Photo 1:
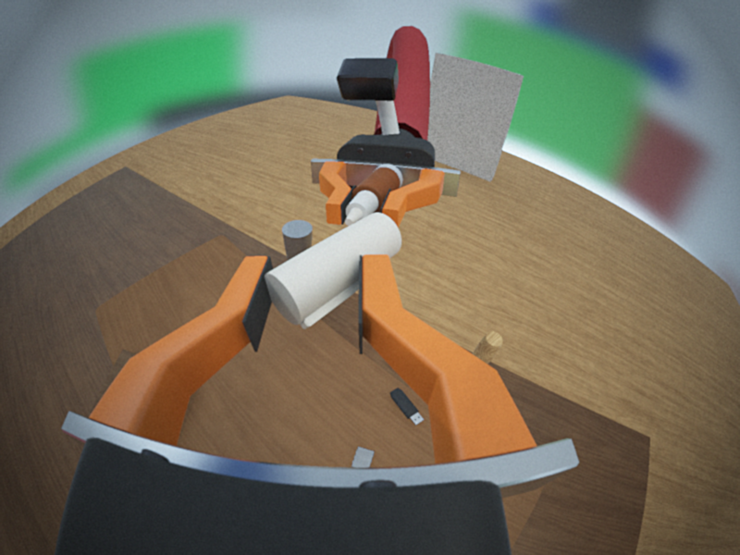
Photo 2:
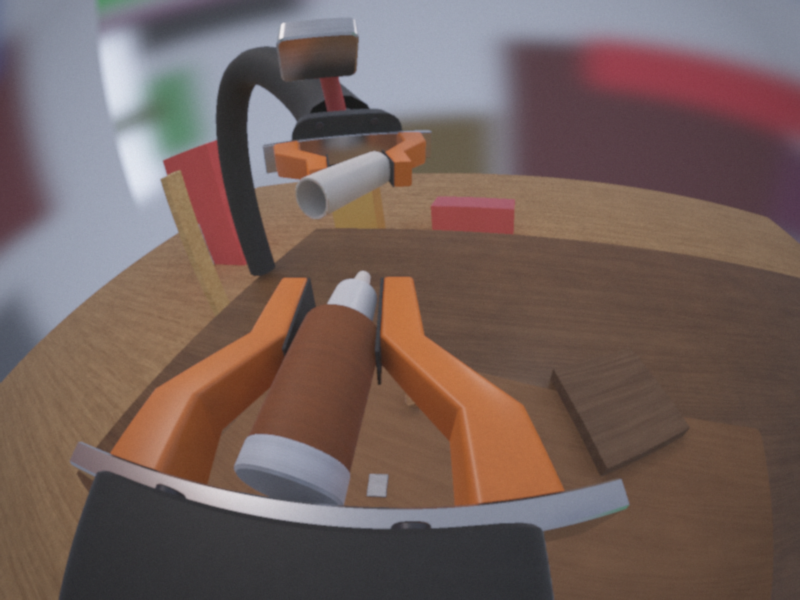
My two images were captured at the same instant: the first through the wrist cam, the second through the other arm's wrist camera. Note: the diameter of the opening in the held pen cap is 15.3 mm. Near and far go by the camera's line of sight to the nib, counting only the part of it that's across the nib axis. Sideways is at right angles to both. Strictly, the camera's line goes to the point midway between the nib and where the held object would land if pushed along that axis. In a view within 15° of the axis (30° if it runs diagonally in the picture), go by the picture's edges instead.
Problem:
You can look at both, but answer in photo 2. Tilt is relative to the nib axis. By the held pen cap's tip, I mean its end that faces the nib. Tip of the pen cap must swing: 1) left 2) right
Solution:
2
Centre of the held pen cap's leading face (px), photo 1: (383,234)
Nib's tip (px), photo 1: (348,222)
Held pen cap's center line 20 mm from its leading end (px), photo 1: (345,258)
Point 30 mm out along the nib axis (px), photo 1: (321,254)
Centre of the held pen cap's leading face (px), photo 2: (311,198)
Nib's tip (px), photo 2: (363,276)
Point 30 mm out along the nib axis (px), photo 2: (381,233)
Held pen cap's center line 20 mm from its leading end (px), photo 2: (342,183)
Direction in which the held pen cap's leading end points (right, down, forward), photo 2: [-0.48, 0.54, -0.70]
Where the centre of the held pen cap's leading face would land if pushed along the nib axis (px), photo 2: (278,232)
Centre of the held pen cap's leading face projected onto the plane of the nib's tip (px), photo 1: (402,204)
